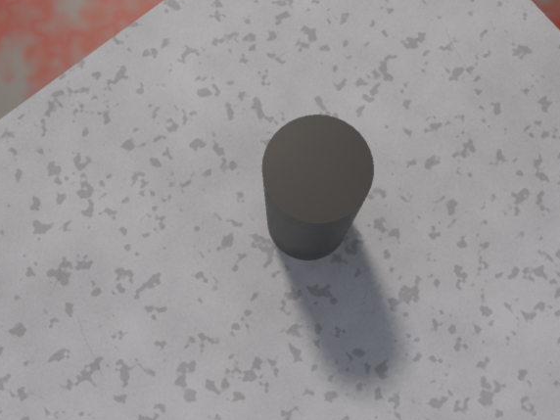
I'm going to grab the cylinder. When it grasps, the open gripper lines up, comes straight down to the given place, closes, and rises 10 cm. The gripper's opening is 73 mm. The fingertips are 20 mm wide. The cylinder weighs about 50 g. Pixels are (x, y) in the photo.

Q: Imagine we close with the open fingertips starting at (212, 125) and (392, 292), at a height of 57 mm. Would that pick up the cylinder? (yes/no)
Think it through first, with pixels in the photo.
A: Way in: clear.
The fingers overlap it by 21 mm from their tips.
Width at the pads: 29 mm
Once gripped, the pads press on it head-on.
Weight: about 50 g
Center of mass: (312, 198), 8 mm horizontally from the middle of where it's gripped
The pads can hold that.
Answer: yes
